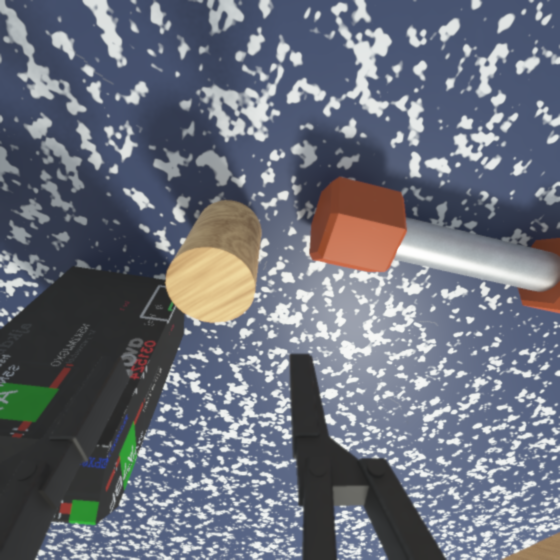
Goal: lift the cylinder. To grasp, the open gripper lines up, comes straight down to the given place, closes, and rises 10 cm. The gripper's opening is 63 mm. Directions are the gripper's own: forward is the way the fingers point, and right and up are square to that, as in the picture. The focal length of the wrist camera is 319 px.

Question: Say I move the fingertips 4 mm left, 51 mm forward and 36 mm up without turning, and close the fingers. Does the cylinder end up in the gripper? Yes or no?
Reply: No

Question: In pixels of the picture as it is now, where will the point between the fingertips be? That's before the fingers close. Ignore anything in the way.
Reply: (210, 229)
